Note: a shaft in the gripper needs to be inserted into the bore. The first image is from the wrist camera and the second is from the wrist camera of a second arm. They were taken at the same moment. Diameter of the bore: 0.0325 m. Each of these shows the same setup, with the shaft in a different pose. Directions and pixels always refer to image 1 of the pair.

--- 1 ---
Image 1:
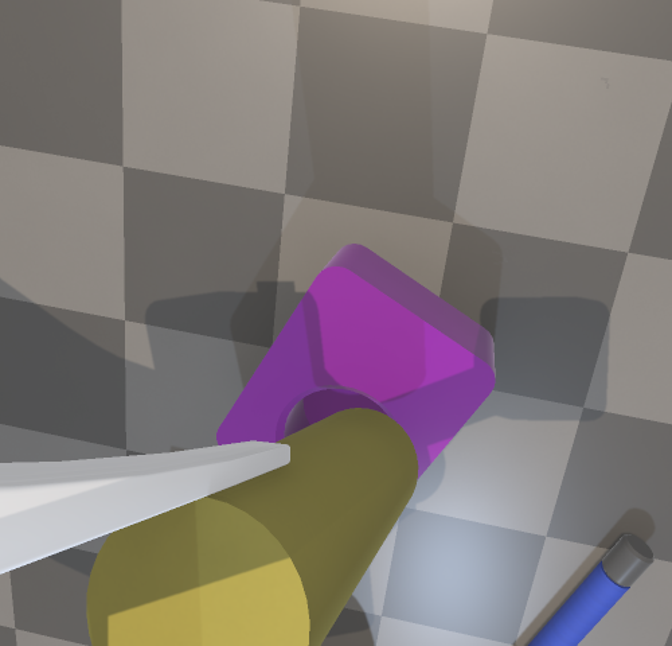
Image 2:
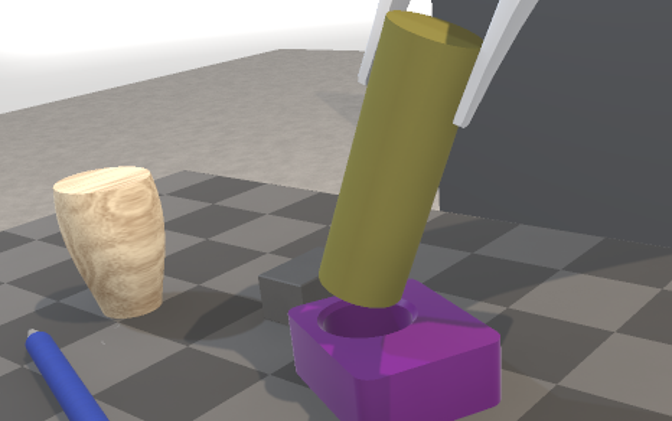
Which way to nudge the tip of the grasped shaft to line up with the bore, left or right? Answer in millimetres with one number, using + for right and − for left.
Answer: -7.3
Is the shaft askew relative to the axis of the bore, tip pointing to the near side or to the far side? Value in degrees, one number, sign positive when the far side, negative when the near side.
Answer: 18
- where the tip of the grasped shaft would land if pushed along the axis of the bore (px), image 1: (371, 433)
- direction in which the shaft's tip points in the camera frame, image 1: [0.20, 0.00, 0.98]

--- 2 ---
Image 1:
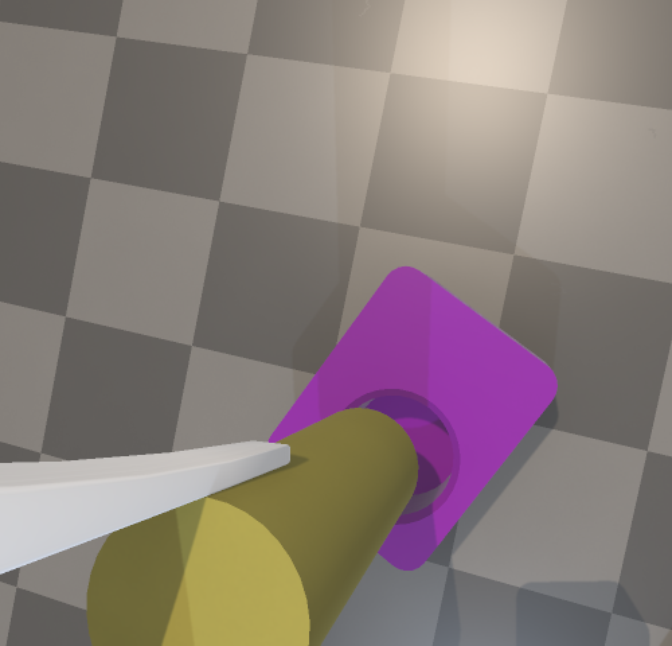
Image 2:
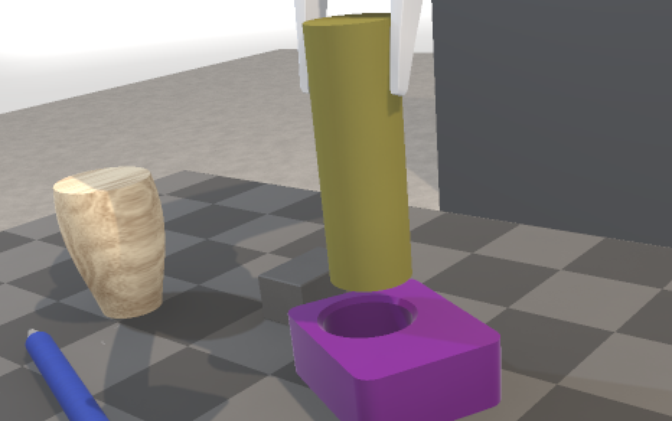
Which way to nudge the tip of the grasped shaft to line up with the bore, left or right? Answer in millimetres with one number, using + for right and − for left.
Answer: 5.6
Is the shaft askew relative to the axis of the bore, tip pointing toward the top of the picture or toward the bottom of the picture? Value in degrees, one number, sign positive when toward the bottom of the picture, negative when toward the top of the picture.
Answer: 0
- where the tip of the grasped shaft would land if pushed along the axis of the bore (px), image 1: (372, 456)
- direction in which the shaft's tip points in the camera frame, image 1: [0.20, 0.00, 0.98]

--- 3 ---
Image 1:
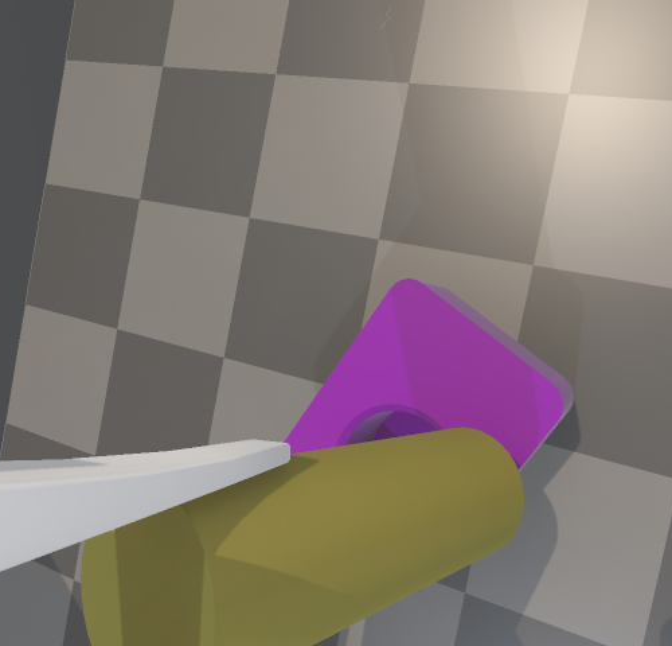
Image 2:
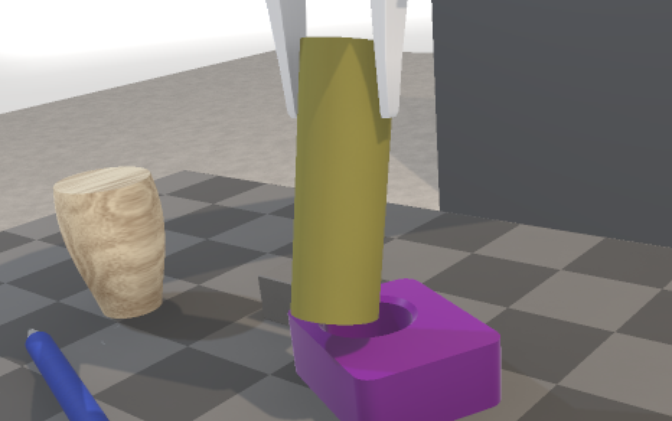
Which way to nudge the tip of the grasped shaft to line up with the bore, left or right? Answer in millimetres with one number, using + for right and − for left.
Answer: -21.9
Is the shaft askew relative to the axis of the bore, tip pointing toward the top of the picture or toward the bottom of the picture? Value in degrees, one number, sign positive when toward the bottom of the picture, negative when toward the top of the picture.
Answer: 2
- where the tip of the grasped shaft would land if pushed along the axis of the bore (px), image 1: (476, 481)
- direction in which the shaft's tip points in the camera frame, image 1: [0.59, 0.05, 0.81]
